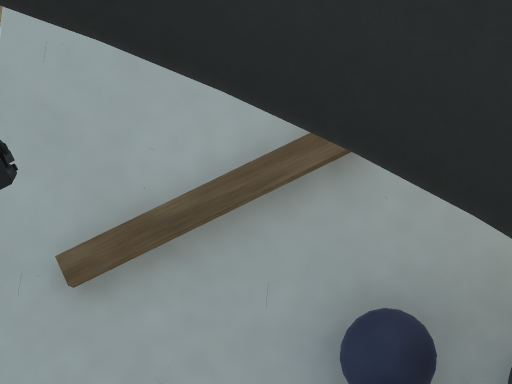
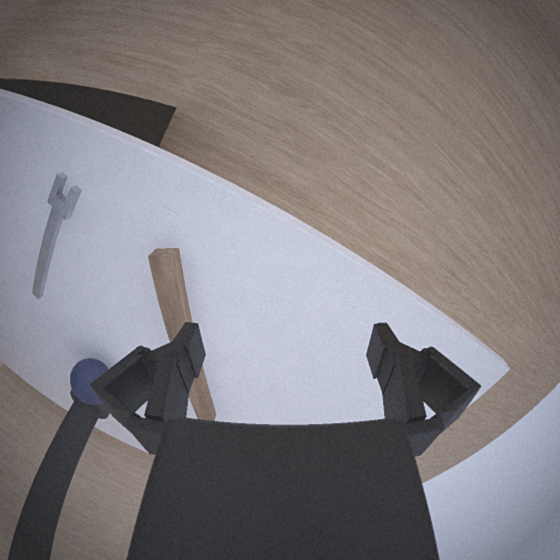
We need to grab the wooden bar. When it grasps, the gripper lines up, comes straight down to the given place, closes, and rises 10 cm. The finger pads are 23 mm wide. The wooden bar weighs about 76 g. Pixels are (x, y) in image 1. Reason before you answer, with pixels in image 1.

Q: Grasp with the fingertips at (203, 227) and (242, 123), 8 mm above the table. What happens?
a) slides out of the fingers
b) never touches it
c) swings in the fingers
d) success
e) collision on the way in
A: Way in: a finger hits the wooden bar at (189, 221).
Answer: e
